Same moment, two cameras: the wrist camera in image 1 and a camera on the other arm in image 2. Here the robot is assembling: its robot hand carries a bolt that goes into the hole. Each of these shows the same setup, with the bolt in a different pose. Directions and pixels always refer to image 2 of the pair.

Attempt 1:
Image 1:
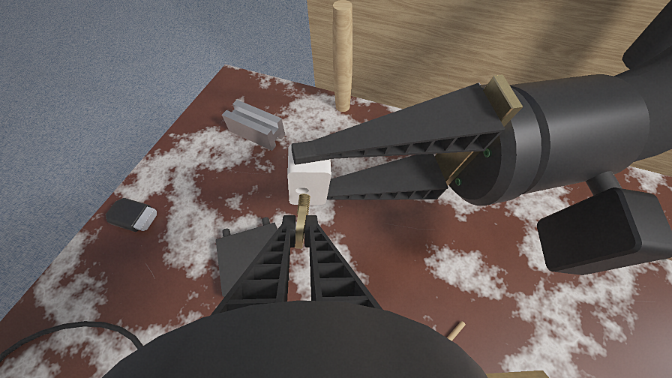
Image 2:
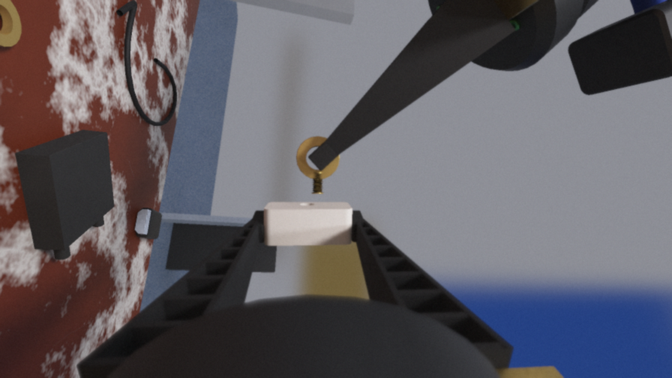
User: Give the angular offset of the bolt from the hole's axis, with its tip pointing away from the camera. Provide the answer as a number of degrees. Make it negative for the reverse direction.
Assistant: -6
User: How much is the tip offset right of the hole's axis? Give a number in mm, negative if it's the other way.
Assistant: 4.8
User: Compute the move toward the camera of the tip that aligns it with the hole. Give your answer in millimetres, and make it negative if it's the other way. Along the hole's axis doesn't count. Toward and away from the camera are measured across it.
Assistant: -1.3
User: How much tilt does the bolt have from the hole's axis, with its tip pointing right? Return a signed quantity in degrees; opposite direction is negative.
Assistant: 0
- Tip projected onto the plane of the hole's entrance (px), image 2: (317, 204)

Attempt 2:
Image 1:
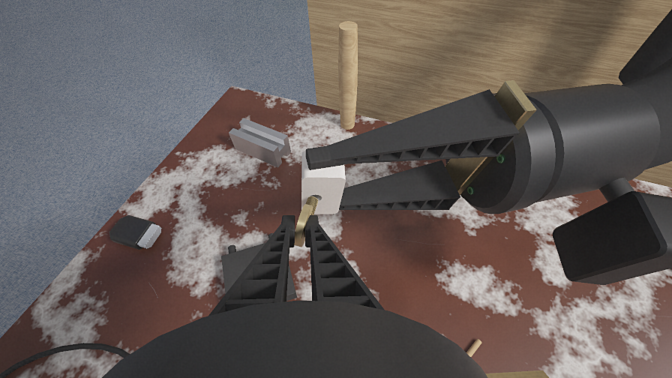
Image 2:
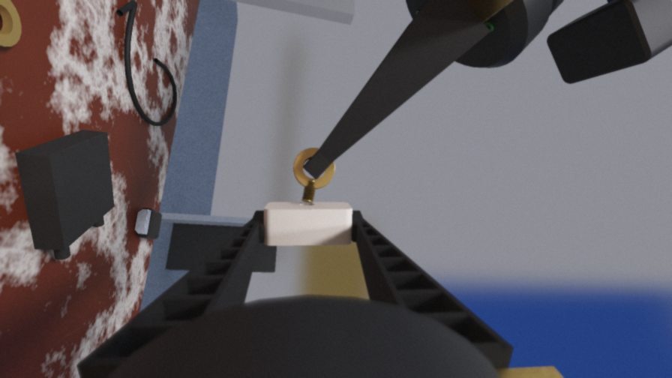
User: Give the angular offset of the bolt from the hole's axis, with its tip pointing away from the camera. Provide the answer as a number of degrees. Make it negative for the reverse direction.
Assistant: -17
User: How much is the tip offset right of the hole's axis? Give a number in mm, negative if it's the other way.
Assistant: 0.0
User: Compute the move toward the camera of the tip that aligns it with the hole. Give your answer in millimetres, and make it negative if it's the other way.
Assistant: 1.2
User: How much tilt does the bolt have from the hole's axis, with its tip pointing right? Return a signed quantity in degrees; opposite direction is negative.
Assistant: -11
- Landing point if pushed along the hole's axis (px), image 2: (307, 203)

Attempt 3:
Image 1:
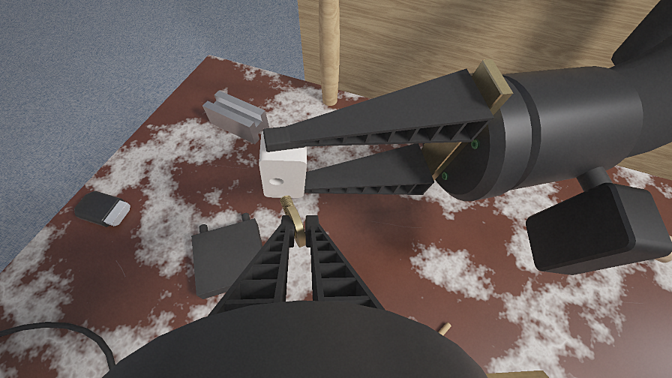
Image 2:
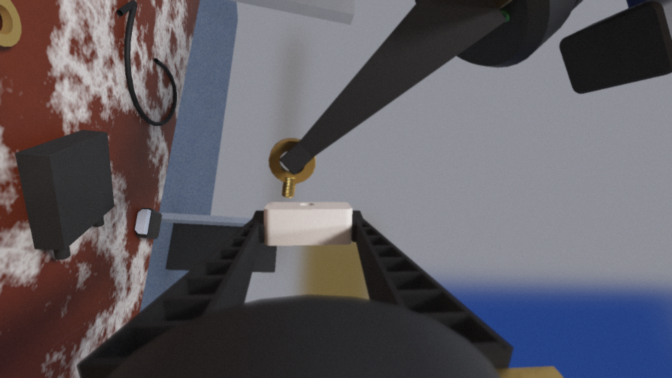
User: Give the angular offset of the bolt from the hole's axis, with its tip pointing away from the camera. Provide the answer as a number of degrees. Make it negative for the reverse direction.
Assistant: 21
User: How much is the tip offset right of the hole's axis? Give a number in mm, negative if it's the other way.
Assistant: -9.1
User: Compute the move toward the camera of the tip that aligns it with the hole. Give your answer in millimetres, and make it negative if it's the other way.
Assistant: -3.9
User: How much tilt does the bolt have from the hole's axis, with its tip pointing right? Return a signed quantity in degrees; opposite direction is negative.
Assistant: -8
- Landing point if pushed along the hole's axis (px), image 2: (287, 205)

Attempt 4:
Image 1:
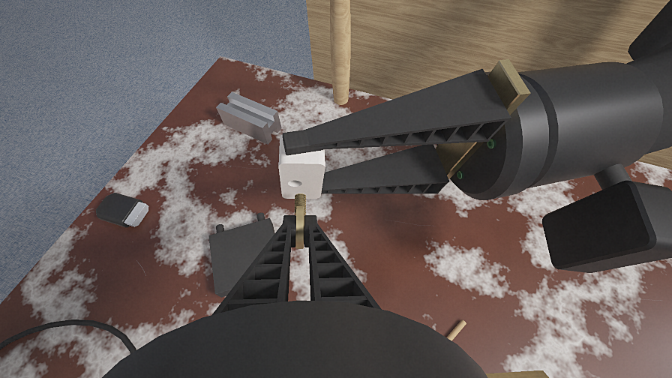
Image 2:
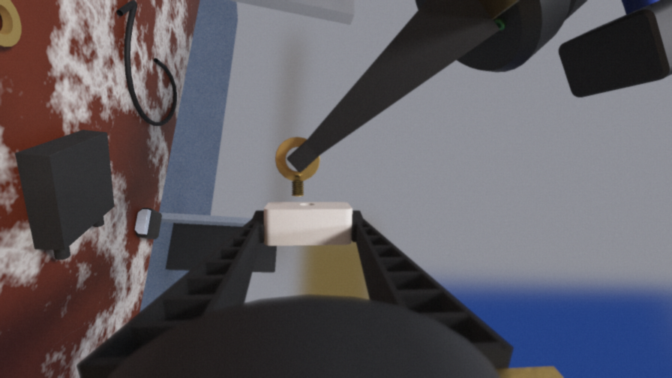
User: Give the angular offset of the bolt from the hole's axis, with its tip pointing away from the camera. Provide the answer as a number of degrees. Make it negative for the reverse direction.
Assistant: 0
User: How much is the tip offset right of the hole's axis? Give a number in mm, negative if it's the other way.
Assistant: -4.5
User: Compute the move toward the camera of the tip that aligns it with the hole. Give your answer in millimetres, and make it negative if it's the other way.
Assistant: -2.7
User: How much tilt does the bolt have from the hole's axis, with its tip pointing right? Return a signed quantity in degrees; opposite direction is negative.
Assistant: 0
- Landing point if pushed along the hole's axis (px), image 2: (297, 205)

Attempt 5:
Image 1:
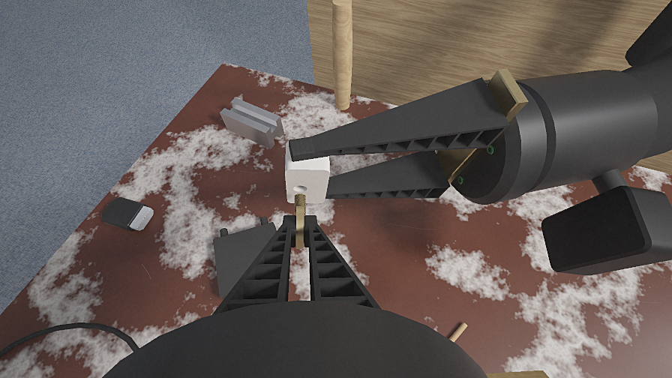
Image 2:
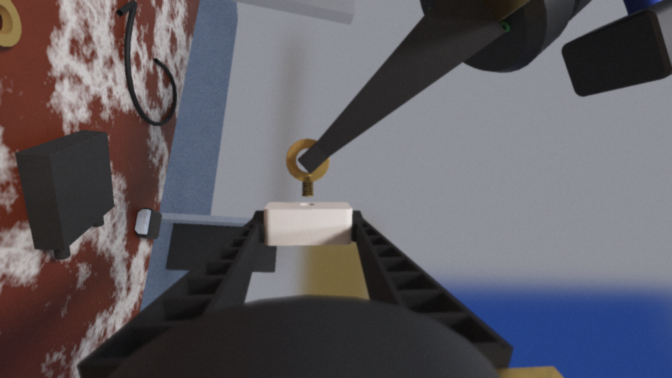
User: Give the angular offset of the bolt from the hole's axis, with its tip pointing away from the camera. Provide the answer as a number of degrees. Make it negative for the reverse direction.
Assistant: 0
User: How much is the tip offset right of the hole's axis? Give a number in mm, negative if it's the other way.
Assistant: 0.1
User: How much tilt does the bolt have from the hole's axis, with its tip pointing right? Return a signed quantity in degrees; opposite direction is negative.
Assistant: 0
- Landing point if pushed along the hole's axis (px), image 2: (307, 204)
